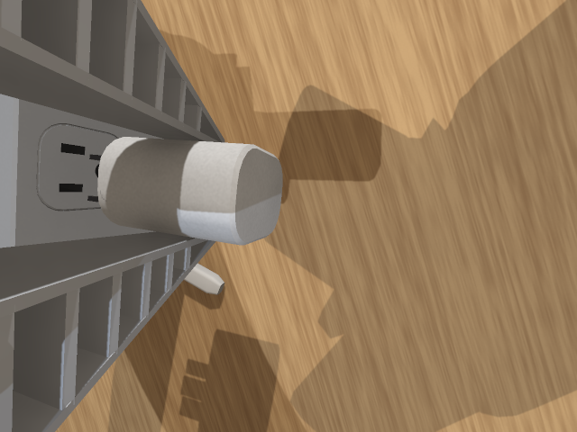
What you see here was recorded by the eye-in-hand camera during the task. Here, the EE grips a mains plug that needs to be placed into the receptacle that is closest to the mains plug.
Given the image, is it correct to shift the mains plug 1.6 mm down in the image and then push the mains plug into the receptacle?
Not yet. That move goes the wrong way. Swing the mains plug's back end 4° down in the image, pivoting on its leading end. Roll it 2° counterclockwise, as seen from its back end. Shift the mains plug 1.6 mm up in the image. Then slide it straight in.

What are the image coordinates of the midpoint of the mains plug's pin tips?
(111, 179)

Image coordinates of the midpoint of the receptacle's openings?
(87, 169)

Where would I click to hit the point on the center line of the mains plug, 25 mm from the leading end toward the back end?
(175, 186)

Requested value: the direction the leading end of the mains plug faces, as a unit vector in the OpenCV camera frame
[-0.96, -0.12, 0.26]

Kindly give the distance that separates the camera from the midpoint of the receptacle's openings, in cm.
11.9 cm

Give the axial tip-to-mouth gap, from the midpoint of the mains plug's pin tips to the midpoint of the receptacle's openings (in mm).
11.2

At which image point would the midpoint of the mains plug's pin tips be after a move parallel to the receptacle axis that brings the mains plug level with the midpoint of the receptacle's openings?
(85, 174)

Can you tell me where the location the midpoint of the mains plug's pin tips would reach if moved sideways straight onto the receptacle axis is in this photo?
(113, 175)
